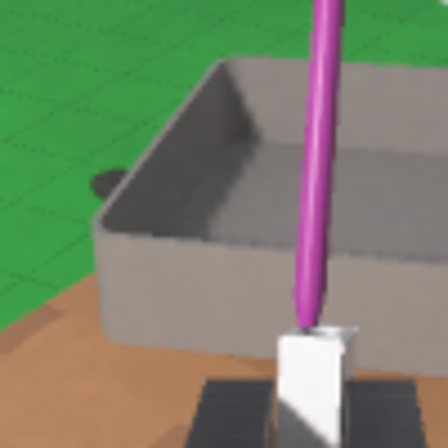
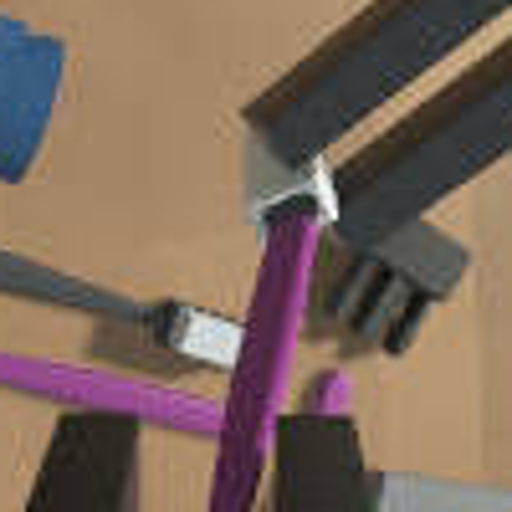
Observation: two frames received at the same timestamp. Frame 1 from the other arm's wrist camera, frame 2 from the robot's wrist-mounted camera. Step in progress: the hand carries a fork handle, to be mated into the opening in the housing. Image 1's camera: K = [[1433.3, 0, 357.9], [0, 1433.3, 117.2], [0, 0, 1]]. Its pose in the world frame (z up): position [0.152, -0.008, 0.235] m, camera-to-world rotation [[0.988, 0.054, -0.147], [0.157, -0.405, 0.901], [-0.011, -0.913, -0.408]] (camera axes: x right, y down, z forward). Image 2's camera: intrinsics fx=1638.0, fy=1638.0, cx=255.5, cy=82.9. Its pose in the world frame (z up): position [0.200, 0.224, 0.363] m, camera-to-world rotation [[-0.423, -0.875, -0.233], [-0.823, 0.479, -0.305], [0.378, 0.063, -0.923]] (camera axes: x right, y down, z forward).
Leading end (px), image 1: (307, 326)
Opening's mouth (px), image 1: (320, 331)
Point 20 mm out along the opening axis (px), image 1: (327, 180)
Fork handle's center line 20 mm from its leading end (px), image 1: (318, 177)
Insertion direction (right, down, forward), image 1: [-0.04, 1.00, -0.01]
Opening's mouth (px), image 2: (290, 214)
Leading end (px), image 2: (294, 224)
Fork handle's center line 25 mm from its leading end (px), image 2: (278, 294)
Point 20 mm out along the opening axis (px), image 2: (293, 262)
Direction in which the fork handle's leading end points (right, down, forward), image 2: [0.11, -0.32, 0.94]
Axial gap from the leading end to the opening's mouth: 0 mm
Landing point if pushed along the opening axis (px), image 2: (294, 223)
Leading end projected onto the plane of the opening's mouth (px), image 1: (307, 330)
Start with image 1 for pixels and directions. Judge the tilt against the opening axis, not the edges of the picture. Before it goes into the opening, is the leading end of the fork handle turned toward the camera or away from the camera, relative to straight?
toward
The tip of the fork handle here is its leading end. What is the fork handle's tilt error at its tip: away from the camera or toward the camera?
The tip is off by 7° toward the camera.
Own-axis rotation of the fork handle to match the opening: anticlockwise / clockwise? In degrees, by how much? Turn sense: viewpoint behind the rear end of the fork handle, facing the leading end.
5 degrees clockwise
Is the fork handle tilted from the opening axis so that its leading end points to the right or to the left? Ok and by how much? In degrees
1 degree left
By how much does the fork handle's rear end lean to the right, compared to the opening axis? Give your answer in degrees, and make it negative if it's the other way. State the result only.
1
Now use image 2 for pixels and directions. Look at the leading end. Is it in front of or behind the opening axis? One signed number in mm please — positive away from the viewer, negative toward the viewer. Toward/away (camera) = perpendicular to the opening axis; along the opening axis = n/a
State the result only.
2
